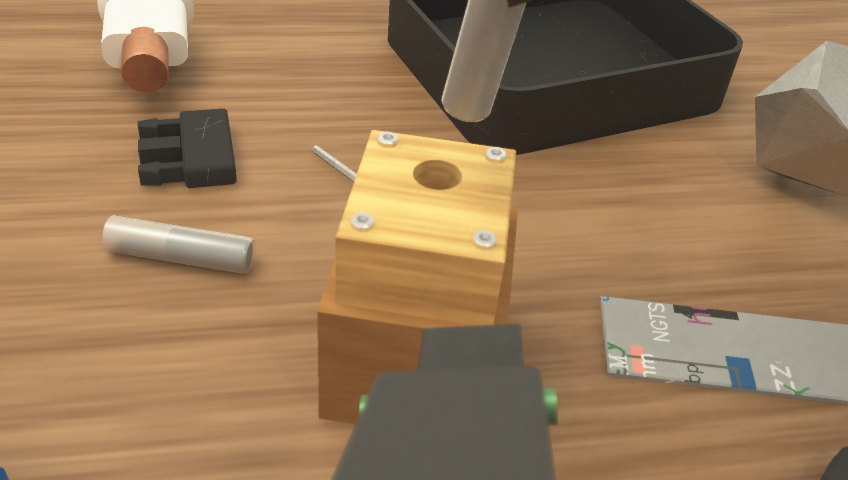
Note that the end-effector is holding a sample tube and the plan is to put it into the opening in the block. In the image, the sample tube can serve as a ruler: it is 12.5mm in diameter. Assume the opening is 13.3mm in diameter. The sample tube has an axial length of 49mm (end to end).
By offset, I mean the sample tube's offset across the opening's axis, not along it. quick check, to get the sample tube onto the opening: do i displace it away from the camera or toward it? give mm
away from the camera, 1.3 mm
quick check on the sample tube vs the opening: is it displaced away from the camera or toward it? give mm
toward the camera, 1.3 mm
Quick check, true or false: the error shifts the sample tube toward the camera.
True
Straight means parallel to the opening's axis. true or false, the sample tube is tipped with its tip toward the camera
false
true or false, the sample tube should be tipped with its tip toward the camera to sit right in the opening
true
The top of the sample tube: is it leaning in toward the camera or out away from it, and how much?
In toward the camera, 3 degrees
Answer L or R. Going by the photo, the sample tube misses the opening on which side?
R
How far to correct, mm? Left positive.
5.2 mm
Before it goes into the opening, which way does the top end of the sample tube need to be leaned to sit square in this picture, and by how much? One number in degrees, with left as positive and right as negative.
8°
